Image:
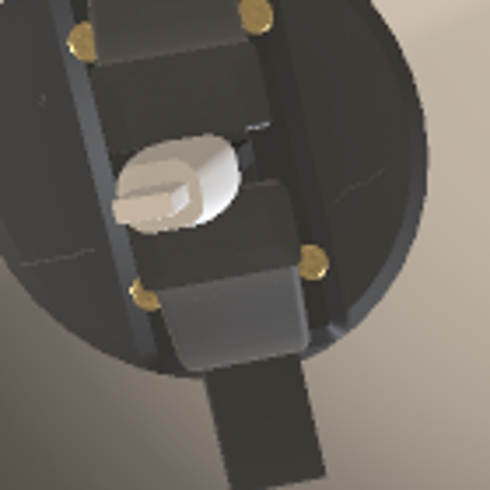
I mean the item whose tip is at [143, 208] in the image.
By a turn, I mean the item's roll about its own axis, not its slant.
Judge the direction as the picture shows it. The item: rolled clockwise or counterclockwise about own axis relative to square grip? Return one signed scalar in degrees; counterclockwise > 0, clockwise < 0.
-0.9

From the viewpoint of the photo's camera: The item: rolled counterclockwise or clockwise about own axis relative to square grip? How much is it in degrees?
Clockwise, 0.9°
